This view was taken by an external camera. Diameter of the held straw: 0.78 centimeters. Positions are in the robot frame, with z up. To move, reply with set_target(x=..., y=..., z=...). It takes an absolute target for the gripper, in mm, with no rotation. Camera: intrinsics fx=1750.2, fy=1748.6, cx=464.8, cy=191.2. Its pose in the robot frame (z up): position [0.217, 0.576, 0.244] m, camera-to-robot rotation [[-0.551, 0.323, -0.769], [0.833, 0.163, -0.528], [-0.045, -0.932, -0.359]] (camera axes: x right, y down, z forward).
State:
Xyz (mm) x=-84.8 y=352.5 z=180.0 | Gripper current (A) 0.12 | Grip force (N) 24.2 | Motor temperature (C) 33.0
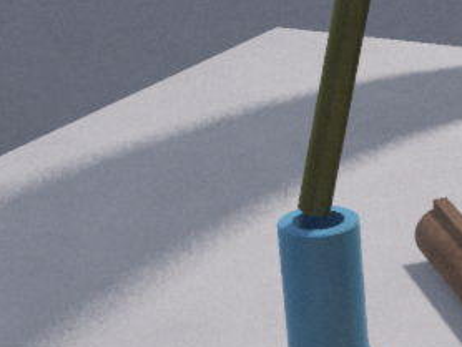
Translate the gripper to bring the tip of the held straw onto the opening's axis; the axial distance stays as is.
set_target(x=-85.9, y=352.5, z=180.0)

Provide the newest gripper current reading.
0.12 A

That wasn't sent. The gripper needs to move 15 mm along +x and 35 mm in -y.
set_target(x=-69.8, y=317.5, z=180.0)
